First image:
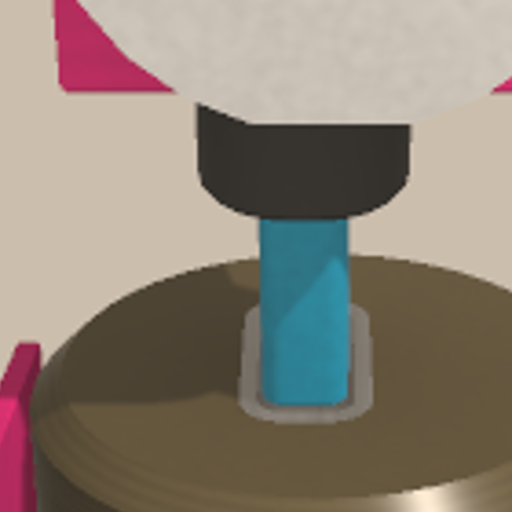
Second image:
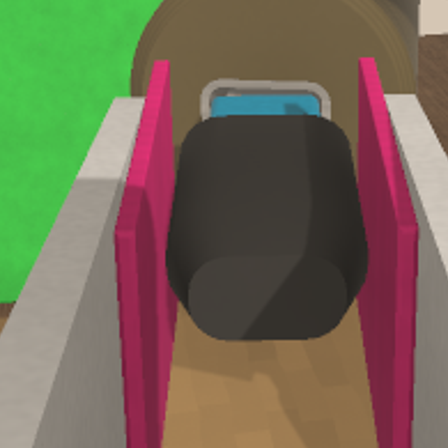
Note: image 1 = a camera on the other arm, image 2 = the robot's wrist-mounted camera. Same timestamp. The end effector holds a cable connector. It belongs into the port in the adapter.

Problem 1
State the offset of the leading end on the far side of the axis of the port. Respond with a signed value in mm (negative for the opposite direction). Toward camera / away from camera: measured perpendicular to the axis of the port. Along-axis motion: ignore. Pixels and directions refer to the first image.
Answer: -0.1

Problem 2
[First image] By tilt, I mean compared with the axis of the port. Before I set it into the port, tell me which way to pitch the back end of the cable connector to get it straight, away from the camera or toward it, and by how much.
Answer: Away from the camera by 7°

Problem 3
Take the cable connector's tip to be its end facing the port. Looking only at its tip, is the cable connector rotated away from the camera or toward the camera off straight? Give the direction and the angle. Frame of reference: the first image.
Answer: Away from the camera, 7°
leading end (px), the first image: (305, 344)
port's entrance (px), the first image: (306, 357)
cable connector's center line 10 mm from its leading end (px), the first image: (304, 176)
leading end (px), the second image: (265, 114)
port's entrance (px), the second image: (265, 110)
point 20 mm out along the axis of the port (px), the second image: (237, 192)
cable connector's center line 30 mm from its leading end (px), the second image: (267, 250)
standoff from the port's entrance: 0.8 mm
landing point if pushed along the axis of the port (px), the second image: (266, 111)
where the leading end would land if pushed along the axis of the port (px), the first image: (305, 358)

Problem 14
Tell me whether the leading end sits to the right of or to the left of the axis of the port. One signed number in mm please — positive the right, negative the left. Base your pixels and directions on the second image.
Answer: +0.1

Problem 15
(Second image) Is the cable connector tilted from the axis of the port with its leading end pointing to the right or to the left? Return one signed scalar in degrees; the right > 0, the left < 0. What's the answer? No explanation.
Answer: -7

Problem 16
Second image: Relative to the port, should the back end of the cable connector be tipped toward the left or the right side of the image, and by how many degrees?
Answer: Toward the left side, 7 degrees
